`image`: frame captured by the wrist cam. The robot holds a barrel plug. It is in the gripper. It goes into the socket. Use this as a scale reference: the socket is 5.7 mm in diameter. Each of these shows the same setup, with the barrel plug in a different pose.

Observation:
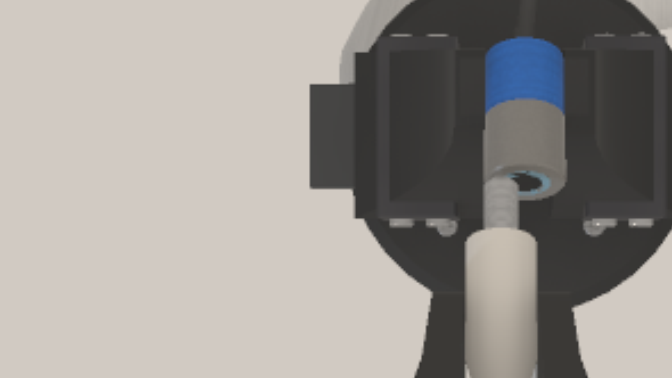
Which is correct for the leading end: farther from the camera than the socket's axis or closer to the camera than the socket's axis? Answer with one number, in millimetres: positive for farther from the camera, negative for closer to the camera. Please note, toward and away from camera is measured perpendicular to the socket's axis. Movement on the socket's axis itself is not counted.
-4

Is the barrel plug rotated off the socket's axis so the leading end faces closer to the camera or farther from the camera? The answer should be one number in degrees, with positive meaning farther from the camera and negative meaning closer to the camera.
+1
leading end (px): [501, 181]
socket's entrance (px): [525, 183]
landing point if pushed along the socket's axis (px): [501, 171]

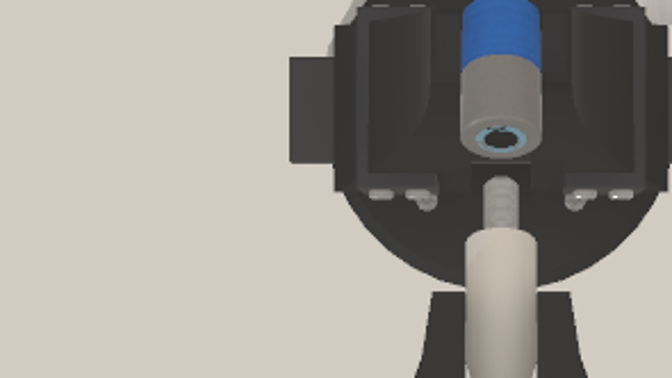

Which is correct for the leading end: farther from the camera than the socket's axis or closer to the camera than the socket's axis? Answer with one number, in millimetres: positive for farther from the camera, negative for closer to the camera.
0

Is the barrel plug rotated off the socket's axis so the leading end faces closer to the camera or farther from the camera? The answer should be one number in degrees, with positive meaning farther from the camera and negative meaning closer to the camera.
0
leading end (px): [501, 181]
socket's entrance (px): [501, 139]
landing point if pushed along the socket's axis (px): [501, 139]

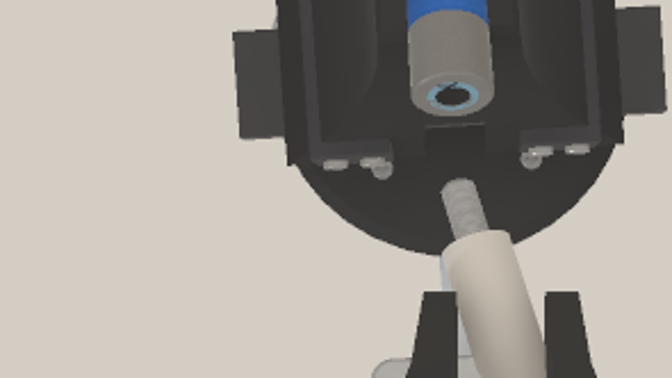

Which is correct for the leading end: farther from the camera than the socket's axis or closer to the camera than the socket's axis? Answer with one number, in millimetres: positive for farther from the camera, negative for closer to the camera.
+3

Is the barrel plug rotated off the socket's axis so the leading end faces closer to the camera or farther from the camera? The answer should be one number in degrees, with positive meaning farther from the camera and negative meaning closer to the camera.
-3
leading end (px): [456, 184]
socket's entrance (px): [452, 96]
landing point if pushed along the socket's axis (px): [451, 105]

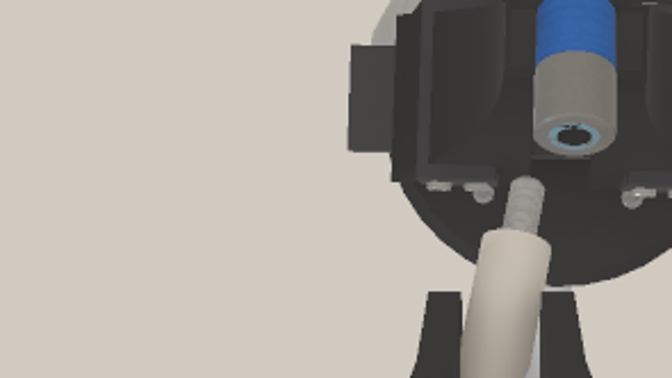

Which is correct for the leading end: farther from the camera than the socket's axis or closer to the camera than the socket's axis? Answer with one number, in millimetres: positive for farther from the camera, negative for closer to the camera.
0

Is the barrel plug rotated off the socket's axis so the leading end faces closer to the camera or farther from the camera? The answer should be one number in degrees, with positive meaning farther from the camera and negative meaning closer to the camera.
-2
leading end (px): [528, 182]
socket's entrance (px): [574, 136]
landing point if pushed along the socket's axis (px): [530, 135]

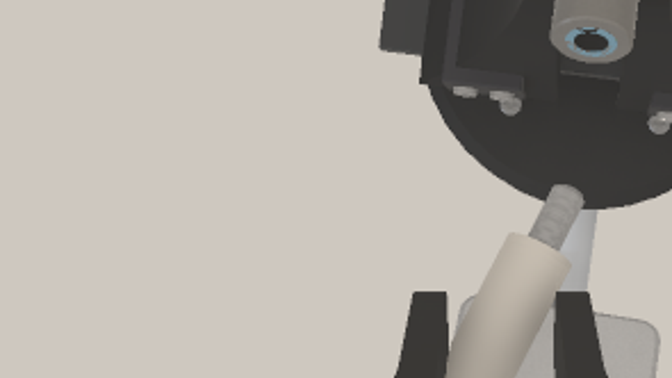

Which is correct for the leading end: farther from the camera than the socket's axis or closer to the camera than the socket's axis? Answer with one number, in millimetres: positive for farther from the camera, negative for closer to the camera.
+4

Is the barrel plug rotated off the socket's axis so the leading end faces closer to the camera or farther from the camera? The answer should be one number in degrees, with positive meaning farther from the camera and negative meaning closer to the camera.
-7
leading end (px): [570, 190]
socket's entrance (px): [591, 42]
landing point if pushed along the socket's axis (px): [589, 55]

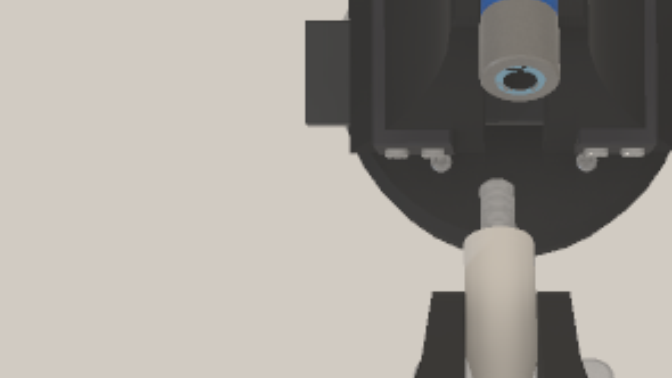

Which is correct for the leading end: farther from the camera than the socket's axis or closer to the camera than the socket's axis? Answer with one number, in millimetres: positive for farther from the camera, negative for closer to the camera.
+1

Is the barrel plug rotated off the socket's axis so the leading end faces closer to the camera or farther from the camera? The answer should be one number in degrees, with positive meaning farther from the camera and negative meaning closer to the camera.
+2
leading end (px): [496, 184]
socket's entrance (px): [520, 80]
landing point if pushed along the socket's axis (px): [496, 85]

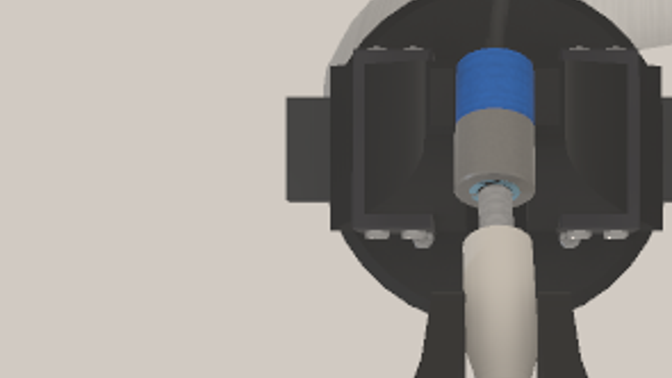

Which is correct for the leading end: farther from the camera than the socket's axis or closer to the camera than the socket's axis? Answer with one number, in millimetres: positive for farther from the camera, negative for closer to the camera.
-2

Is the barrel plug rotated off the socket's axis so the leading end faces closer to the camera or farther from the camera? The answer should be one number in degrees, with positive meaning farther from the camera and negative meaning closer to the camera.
+10
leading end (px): [494, 191]
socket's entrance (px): [494, 192]
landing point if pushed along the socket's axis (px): [494, 187]

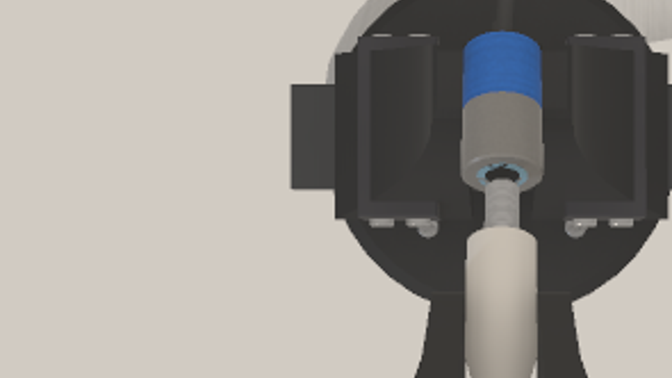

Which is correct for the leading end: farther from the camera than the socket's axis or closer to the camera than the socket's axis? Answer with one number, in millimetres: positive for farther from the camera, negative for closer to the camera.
-2

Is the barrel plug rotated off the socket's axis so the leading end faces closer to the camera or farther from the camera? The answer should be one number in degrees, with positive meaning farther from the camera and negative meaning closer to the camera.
+3
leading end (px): [502, 184]
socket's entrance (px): [502, 175]
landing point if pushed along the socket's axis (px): [502, 169]
